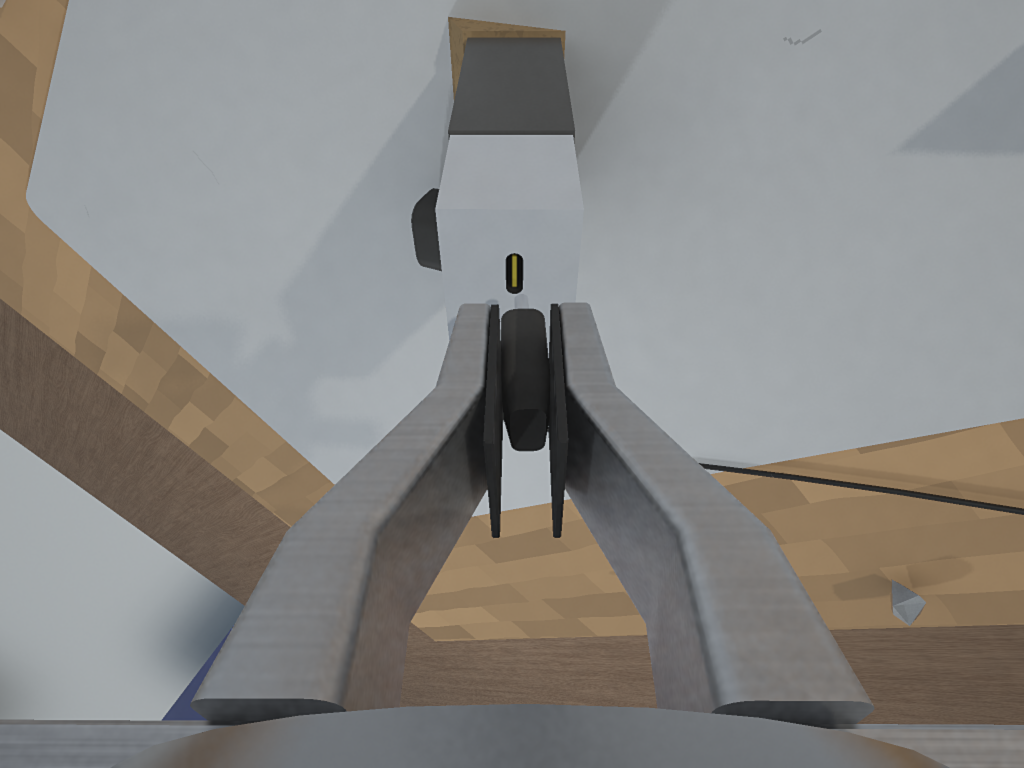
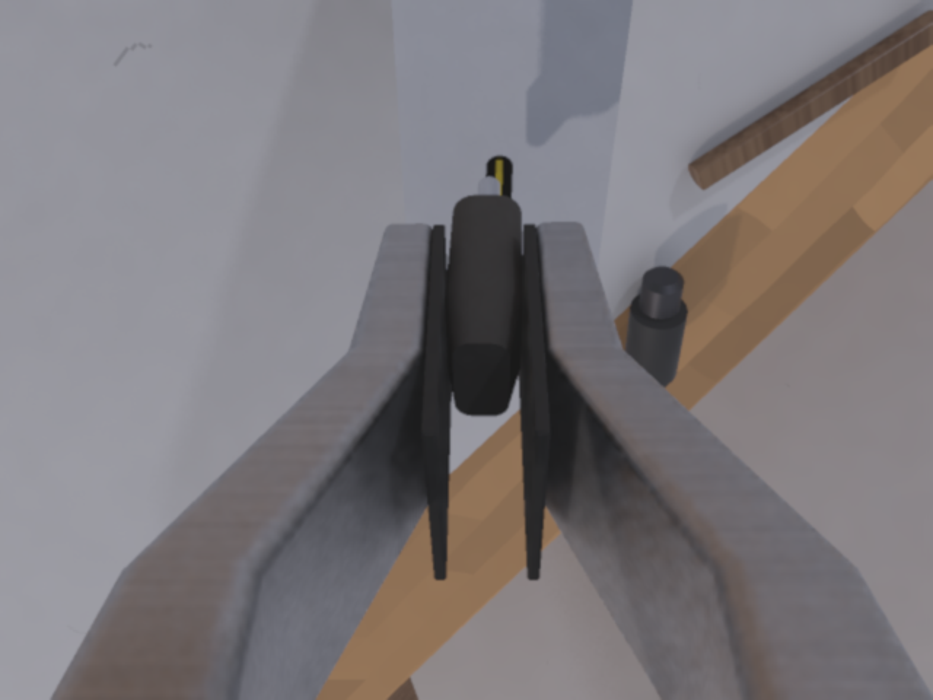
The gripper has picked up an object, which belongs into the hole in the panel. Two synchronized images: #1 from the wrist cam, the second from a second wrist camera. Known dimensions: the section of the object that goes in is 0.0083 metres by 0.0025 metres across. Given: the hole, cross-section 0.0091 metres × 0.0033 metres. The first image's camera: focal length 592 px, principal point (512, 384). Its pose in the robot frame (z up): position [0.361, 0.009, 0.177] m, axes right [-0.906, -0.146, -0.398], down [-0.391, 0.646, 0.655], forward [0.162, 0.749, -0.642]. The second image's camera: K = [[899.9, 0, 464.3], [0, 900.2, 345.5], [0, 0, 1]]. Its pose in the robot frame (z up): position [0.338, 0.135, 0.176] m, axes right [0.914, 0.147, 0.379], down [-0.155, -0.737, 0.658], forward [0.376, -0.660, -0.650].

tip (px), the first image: (521, 311)
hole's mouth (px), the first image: (514, 274)
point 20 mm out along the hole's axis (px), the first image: (513, 346)
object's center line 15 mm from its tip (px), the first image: (524, 370)
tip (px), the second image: (489, 206)
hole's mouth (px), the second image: (498, 186)
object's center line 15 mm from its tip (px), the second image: (485, 292)
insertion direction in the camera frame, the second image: [0.01, -0.71, 0.70]
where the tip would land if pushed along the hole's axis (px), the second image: (488, 168)
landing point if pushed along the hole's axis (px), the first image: (521, 286)
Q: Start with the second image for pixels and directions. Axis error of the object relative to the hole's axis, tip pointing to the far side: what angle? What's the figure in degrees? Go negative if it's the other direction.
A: 1
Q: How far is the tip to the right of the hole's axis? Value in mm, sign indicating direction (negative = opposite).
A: -1.2
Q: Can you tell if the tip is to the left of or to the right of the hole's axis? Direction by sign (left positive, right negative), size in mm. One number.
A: 1.2
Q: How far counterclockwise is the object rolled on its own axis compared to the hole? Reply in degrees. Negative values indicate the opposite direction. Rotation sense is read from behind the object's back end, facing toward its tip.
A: 1
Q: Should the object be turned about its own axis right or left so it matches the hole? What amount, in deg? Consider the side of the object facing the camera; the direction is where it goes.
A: 1° right
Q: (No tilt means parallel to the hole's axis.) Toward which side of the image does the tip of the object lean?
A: Right
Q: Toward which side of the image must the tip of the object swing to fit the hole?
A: Left
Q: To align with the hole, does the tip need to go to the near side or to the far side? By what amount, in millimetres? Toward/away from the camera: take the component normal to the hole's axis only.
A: 2.8 mm to the far side
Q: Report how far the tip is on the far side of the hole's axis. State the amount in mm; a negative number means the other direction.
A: -2.8
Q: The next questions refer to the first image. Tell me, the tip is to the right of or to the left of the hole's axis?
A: right
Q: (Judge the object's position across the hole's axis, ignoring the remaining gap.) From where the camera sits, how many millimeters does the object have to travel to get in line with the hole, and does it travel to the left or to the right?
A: 1.3 mm, to the left
